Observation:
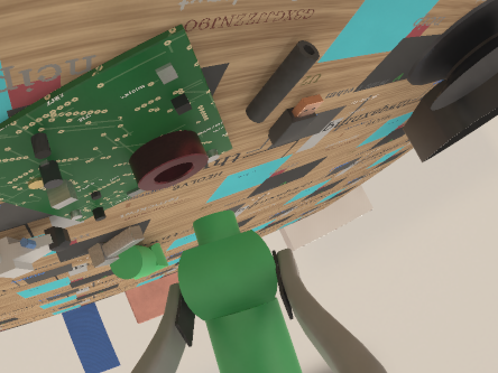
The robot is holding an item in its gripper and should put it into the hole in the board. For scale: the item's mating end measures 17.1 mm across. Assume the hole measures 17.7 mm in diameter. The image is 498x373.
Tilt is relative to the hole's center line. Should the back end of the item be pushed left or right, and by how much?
Right, 7°
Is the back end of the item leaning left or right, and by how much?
Left, 7°
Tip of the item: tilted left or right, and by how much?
Right by 7°
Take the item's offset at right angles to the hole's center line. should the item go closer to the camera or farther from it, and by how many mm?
farther from the camera, 3.5 mm
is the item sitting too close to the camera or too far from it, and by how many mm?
too close to the camera, 3.5 mm
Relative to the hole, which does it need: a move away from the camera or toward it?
away
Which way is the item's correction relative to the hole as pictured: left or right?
Left
